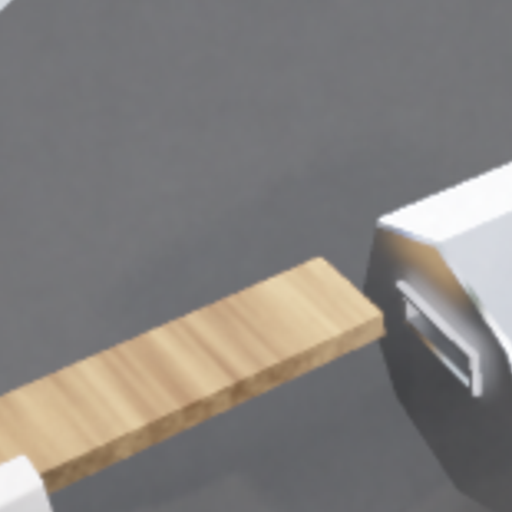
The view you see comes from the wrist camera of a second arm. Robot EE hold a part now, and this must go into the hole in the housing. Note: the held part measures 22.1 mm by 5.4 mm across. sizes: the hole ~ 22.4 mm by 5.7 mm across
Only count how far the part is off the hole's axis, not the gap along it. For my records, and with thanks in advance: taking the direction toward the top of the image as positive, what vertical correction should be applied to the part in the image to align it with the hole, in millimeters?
-14.4 mm
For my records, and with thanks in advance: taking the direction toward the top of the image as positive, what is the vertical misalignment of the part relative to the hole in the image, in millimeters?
+14.4 mm
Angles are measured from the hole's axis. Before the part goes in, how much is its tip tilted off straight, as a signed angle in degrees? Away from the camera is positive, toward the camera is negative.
+3°
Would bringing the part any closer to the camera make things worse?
No
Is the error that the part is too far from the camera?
Yes
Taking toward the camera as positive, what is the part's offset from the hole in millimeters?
-15.3 mm
